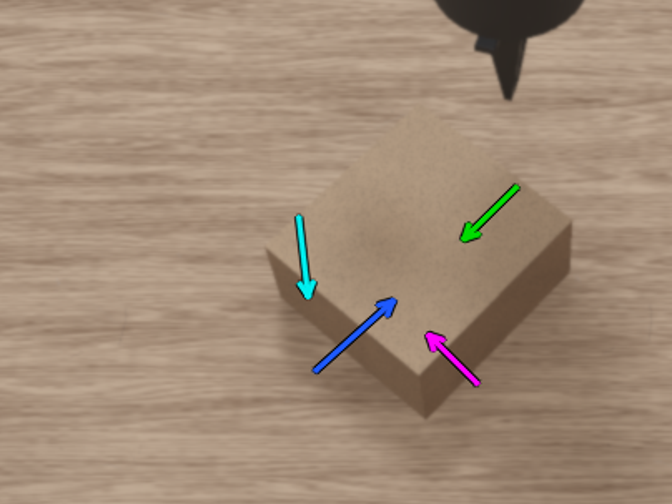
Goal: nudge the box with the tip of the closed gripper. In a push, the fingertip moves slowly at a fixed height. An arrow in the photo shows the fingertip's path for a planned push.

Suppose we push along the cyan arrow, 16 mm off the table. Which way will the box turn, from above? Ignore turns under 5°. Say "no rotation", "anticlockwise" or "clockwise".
anticlockwise
